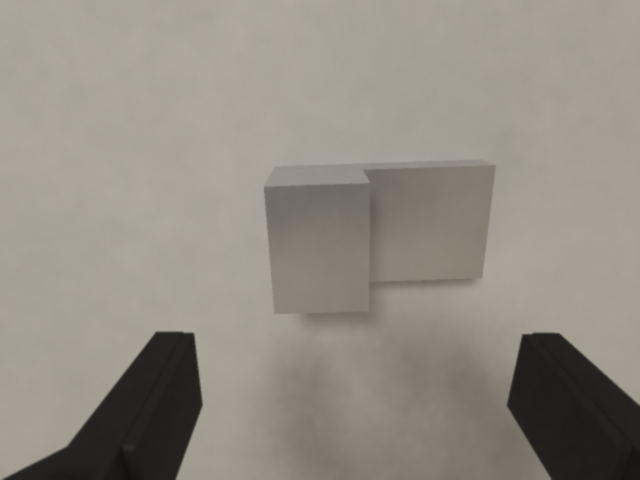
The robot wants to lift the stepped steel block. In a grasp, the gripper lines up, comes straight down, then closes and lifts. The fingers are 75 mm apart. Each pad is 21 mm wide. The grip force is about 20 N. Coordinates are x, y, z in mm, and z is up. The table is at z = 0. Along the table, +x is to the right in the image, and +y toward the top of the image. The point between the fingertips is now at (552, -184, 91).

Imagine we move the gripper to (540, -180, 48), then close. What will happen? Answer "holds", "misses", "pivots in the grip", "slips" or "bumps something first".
misses

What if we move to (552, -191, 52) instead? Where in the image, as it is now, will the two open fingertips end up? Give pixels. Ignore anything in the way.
(233, 311) and (456, 312)

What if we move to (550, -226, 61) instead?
(228, 414) and (445, 414)

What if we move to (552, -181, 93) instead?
(194, 366) and (520, 367)

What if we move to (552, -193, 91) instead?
(203, 399) and (506, 400)

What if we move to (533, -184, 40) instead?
(183, 276) and (392, 277)

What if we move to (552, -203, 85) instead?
(212, 414) and (492, 414)
